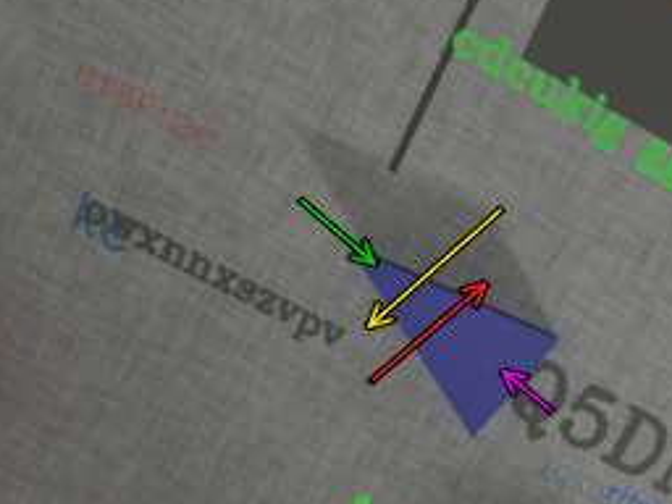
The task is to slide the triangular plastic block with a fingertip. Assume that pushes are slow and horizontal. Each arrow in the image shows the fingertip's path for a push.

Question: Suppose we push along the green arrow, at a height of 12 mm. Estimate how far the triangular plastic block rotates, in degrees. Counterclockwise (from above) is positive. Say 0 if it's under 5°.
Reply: 0
